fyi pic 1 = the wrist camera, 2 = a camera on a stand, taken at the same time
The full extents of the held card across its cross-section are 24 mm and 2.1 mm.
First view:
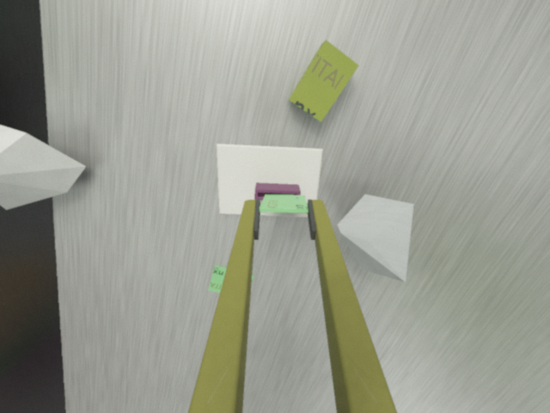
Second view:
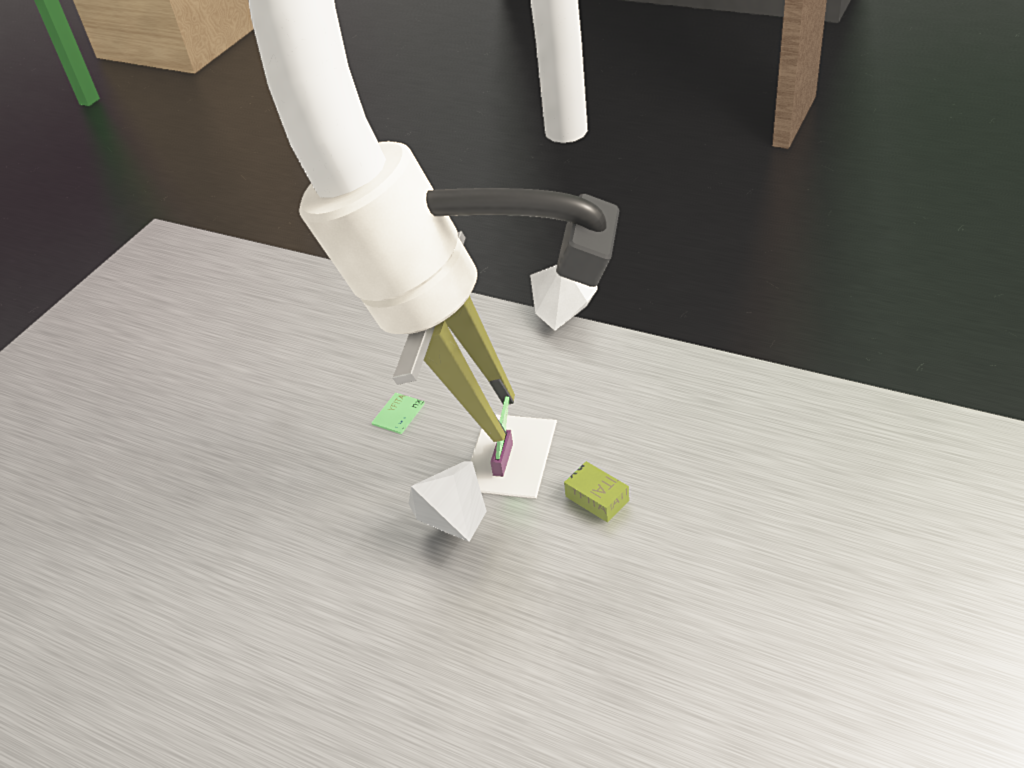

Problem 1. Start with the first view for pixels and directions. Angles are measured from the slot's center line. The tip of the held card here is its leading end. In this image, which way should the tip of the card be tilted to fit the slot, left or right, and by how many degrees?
Left, 3 degrees
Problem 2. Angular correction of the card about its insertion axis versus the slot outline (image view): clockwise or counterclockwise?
clockwise
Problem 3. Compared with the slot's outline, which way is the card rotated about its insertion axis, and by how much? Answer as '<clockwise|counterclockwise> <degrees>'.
counterclockwise 3
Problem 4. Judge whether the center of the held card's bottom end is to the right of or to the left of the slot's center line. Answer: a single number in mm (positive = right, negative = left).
5
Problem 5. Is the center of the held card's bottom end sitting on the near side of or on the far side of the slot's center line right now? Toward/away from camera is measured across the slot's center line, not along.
Near side
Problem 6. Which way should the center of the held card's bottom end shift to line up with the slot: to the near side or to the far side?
Far side
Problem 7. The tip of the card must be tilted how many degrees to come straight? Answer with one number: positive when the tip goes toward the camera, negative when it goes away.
+9°
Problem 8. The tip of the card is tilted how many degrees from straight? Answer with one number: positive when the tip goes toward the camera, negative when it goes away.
-9°
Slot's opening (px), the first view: (277, 195)
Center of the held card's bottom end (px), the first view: (285, 196)
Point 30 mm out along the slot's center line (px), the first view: (277, 216)
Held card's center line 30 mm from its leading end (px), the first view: (283, 209)
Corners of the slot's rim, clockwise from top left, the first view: (257, 192), (297, 194), (296, 198), (257, 197)
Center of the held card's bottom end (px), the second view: (500, 445)
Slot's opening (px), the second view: (500, 445)
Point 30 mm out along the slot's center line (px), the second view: (495, 413)
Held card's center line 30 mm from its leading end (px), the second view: (503, 411)
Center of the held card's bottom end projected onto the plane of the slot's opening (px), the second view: (501, 450)
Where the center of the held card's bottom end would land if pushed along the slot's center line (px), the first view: (284, 193)
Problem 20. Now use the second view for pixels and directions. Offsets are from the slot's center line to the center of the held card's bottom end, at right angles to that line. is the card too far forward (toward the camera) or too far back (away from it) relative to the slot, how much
too far forward, 5 mm
